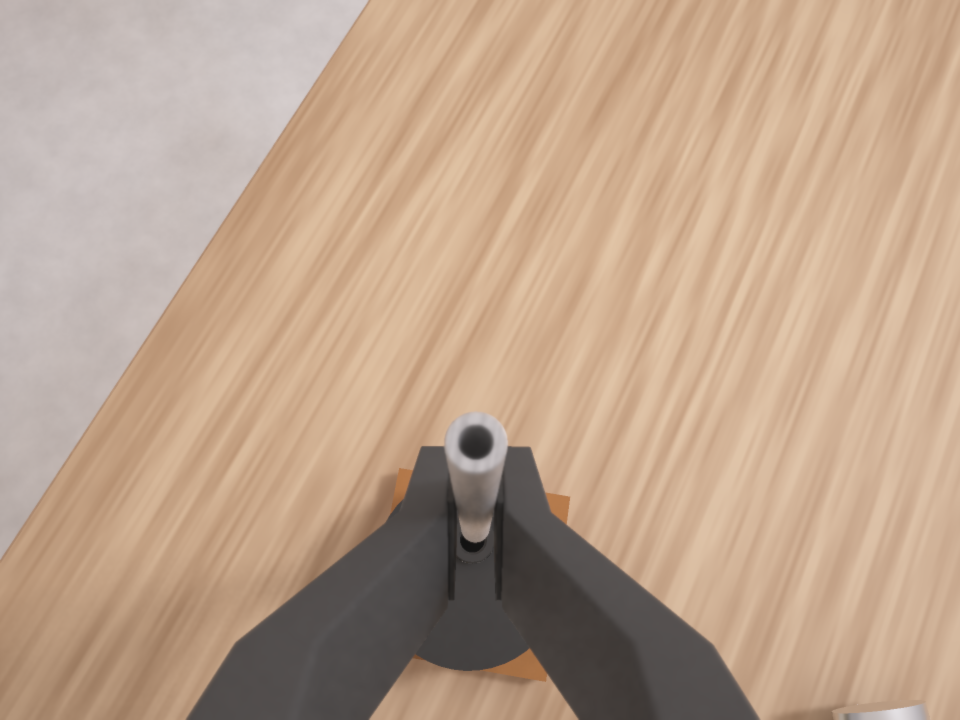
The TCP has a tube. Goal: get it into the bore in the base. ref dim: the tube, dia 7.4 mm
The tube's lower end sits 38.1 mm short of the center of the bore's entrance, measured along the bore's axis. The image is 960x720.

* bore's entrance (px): [472, 539]
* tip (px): [475, 527]
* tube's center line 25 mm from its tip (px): [475, 518]
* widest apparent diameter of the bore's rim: 25 px
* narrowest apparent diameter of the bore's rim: 25 px
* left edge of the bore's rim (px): [459, 539]
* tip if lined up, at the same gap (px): [471, 529]
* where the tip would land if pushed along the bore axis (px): [475, 538]
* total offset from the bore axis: 1 mm
